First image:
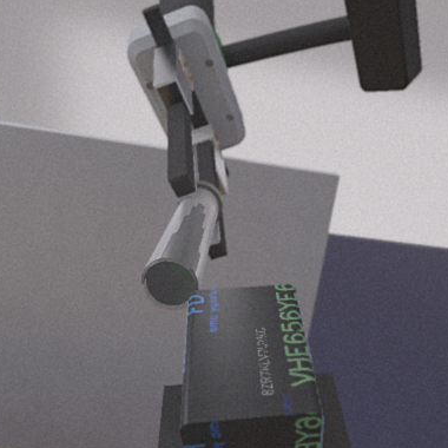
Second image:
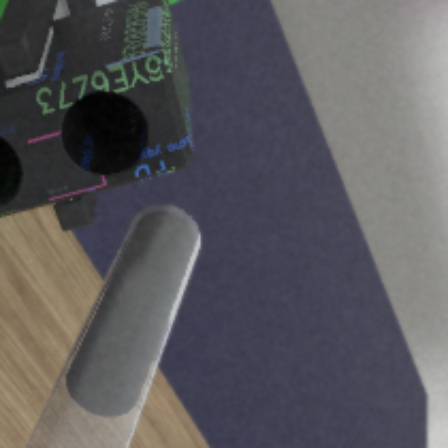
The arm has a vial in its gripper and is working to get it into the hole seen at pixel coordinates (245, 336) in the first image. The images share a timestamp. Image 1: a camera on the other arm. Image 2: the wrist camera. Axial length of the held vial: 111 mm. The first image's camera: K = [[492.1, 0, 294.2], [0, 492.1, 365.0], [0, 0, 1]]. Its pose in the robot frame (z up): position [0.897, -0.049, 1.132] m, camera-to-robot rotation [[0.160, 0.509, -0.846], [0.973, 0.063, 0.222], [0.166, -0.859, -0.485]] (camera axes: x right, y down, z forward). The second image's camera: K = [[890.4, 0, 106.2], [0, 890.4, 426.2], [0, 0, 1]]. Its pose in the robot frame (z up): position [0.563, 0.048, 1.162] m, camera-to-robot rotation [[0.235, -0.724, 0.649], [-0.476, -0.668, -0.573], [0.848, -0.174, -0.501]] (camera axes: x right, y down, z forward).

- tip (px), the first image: [169, 285]
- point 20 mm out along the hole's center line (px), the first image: [242, 299]
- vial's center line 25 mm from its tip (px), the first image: [179, 259]
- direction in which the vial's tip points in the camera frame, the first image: [0.07, 0.52, -0.85]
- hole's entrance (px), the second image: [104, 135]
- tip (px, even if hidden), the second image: [166, 234]
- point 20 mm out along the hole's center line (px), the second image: [99, 172]
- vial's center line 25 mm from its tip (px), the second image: [143, 289]
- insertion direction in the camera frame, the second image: [0.05, -0.67, 0.74]
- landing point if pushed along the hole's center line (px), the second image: [166, 204]
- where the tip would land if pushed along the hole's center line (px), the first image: [166, 316]
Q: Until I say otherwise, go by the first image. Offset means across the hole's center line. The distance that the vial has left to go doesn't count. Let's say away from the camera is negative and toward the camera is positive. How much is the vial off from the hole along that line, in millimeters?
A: +7.2 mm
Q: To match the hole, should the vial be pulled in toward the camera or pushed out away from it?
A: Pushed out
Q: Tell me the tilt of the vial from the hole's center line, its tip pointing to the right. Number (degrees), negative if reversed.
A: -4
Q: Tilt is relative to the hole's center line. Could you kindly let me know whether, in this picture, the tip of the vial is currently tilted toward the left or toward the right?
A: The tip is tilted toward the left.
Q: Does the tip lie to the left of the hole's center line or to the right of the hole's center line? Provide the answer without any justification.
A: left
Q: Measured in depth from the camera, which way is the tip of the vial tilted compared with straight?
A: Toward the camera
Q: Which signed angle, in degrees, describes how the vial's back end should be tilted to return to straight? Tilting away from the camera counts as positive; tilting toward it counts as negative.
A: -11°
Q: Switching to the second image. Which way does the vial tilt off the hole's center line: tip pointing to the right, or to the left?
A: right
